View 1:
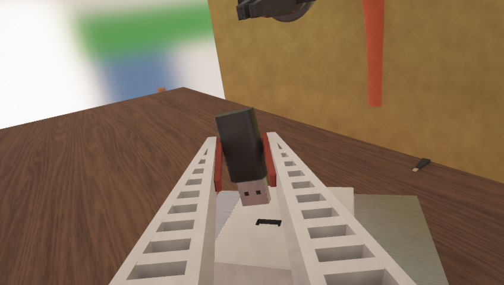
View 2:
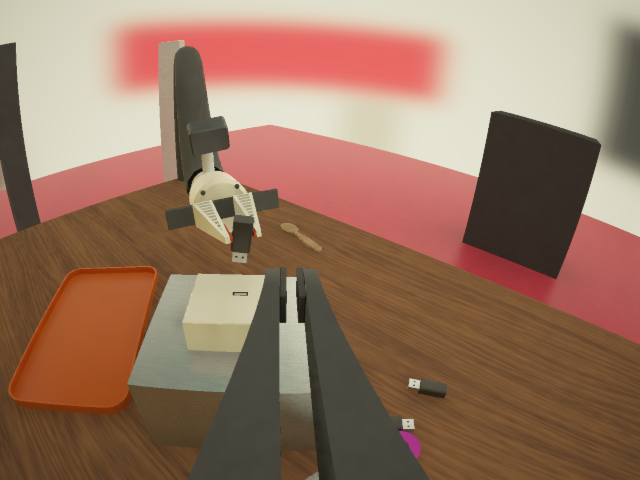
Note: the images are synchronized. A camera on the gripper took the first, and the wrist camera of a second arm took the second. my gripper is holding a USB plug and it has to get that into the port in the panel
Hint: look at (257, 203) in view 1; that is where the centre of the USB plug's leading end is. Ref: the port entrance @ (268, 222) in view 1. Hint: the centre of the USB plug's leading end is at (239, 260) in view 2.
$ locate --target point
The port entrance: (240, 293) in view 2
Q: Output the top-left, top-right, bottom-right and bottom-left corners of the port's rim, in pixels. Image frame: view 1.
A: (257, 218), (282, 220), (279, 226), (255, 225)

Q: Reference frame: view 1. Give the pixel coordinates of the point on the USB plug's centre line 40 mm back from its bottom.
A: (233, 112)

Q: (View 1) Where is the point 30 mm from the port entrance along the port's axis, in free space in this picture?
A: (260, 169)

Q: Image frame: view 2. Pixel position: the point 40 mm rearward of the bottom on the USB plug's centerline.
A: (243, 219)

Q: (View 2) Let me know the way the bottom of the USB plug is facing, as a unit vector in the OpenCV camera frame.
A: [-0.21, 0.81, 0.55]

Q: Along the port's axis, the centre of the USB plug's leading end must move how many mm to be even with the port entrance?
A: 21.7 mm

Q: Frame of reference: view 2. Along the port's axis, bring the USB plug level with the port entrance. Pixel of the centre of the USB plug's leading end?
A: (240, 282)

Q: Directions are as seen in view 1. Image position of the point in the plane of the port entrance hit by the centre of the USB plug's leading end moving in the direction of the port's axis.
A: (263, 243)

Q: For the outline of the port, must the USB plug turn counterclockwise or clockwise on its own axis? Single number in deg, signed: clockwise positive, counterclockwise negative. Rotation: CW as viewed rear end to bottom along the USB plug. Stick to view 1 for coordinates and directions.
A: 2

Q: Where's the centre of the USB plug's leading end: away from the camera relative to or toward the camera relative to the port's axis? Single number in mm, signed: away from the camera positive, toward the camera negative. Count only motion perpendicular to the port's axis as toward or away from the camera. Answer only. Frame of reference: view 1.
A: -15.0

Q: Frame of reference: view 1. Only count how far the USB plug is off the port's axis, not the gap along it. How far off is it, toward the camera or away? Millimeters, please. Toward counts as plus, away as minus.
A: +15.0 mm

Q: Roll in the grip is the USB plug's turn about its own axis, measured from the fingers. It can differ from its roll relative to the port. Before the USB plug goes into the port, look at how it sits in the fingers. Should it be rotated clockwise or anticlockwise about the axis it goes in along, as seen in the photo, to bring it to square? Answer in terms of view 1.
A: It should be rotated anticlockwise.

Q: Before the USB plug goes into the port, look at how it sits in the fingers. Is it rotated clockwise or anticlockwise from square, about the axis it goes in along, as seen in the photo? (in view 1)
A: It's rotated clockwise from square.

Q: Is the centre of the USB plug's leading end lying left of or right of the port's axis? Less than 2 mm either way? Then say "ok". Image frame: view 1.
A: Left

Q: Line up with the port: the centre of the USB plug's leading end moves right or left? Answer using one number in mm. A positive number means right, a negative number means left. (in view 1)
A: 3.9

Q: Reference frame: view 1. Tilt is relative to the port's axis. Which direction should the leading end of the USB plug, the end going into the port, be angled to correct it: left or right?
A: left

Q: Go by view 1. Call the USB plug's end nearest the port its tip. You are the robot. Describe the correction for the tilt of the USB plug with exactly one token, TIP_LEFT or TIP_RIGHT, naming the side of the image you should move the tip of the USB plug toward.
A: TIP_LEFT

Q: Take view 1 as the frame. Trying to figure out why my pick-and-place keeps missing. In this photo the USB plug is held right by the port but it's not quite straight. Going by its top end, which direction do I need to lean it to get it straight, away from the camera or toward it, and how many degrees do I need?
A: Toward the camera, 9°
